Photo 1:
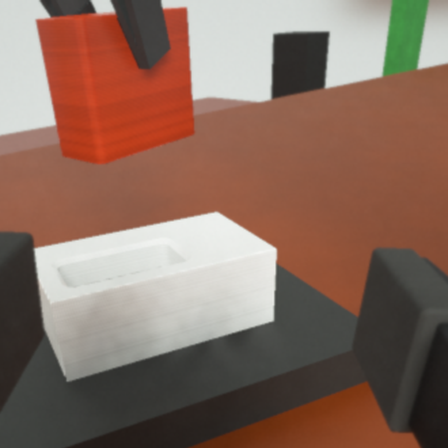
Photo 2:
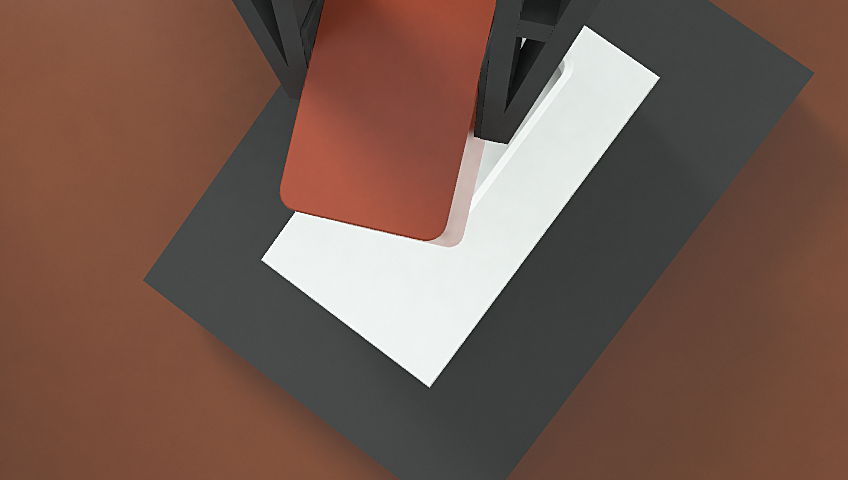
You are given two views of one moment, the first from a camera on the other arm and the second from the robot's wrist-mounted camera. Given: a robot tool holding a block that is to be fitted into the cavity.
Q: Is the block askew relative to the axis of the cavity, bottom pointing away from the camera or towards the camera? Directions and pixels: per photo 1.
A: away
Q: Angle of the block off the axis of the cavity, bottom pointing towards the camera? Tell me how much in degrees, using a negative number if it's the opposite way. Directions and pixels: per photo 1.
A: -2
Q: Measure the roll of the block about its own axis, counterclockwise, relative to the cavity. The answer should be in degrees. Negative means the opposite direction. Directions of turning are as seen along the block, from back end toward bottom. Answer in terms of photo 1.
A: 23
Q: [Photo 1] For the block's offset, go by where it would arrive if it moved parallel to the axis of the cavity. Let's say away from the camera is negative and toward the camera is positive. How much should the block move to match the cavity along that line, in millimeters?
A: +2 mm
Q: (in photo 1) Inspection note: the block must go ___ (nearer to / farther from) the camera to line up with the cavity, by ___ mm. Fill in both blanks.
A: Nearer to, 2 mm
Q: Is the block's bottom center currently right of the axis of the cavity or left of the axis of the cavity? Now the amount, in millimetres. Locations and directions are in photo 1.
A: 9 mm right
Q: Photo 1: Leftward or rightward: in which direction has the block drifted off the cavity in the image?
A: Rightward
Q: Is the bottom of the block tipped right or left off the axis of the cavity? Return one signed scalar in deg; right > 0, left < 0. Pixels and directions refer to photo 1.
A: 1
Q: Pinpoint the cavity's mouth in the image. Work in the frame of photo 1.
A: (121, 260)
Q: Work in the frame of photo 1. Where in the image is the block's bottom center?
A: (131, 144)
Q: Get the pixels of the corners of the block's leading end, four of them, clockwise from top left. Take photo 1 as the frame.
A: (58, 155), (154, 127), (197, 133), (101, 165)
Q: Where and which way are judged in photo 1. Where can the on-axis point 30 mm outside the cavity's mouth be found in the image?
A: (112, 186)
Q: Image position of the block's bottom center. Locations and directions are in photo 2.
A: (428, 113)
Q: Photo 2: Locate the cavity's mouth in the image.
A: (470, 114)
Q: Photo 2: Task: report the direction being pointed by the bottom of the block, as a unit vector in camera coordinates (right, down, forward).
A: [0.11, 0.03, 0.99]
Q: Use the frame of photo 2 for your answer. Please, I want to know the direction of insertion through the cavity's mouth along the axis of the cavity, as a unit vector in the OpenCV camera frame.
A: [0.11, 0.00, 0.99]
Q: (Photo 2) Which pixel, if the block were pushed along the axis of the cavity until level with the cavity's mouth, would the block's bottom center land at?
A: (446, 142)
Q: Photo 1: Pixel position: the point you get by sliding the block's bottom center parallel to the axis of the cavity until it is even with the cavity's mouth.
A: (142, 256)
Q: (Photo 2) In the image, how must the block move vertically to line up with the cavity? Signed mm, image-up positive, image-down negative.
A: +7 mm
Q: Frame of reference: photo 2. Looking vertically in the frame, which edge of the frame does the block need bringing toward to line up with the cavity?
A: The top edge
